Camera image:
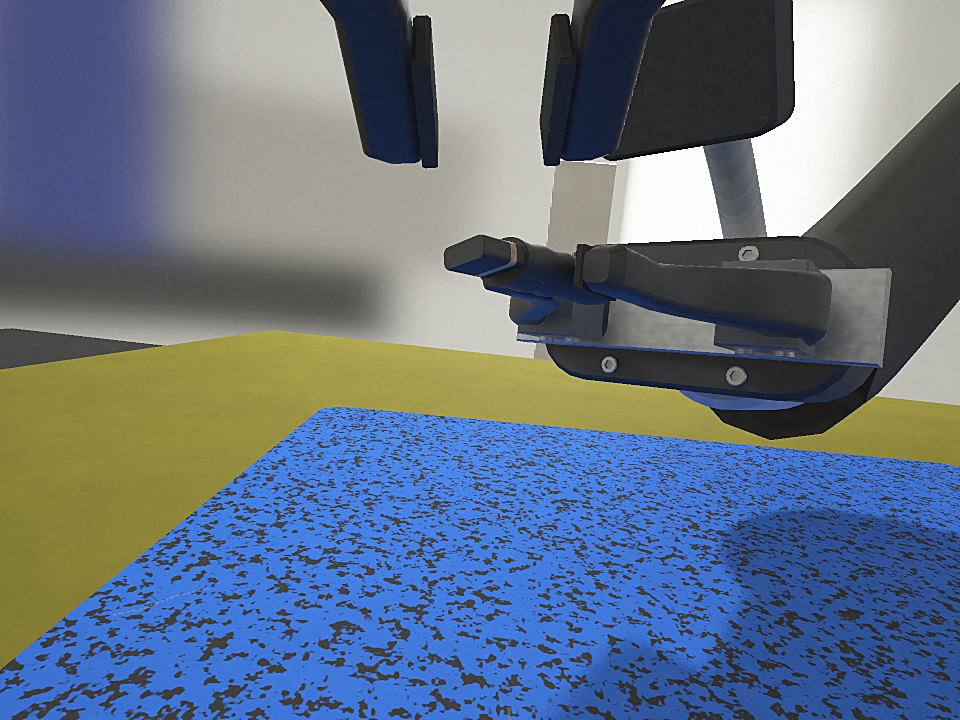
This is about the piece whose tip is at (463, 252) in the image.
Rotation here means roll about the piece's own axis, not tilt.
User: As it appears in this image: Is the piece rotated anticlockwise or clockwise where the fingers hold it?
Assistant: anticlockwise
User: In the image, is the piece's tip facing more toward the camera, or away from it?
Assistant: toward
